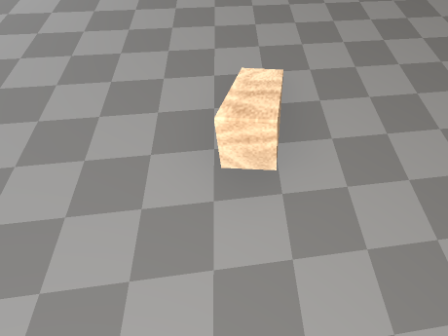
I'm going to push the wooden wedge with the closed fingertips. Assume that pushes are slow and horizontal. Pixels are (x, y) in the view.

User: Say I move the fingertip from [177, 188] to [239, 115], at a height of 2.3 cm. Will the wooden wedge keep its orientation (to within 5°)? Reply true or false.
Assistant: true
